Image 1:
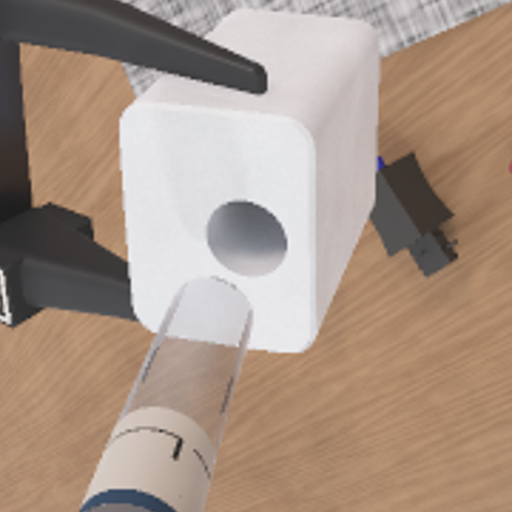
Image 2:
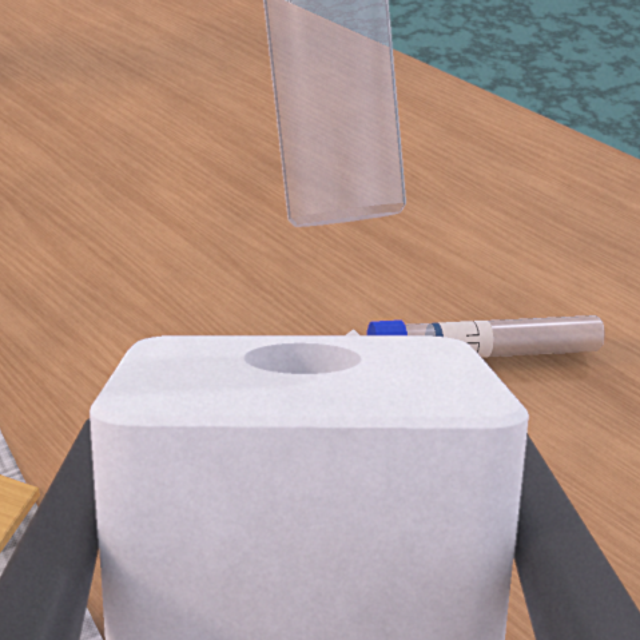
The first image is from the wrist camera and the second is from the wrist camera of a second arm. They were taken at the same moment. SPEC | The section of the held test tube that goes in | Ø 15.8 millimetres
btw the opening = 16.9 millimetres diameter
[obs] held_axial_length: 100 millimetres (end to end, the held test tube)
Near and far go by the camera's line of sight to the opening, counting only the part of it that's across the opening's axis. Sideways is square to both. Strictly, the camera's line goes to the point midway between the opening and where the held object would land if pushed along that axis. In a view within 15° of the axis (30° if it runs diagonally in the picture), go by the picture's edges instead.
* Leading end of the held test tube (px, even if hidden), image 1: (212, 314)
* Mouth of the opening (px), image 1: (246, 239)
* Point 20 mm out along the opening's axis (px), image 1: (215, 289)
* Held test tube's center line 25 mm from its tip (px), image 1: (189, 377)
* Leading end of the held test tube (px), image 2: (347, 219)
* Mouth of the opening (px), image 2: (302, 357)
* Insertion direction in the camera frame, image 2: [0.01, 0.95, 0.31]
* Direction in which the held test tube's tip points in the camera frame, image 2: [0.12, 0.98, 0.15]
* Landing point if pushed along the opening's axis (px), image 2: (342, 359)
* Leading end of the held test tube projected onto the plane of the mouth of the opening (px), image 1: (242, 264)
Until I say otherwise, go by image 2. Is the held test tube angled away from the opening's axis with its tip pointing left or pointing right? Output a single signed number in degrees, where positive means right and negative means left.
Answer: 7
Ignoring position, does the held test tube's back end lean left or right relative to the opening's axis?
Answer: Left
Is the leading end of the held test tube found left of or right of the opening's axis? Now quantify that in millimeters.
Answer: Right, 5.8 mm
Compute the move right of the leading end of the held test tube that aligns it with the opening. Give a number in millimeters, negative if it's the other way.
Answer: -5.8
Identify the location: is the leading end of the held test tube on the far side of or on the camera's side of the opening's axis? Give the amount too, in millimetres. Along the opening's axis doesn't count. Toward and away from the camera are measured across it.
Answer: Camera's side, 0.7 mm
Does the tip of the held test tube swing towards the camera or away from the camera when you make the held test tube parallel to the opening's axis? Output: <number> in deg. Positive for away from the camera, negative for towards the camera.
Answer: 9
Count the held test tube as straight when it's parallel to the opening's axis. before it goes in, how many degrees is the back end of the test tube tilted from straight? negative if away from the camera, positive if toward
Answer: -9°
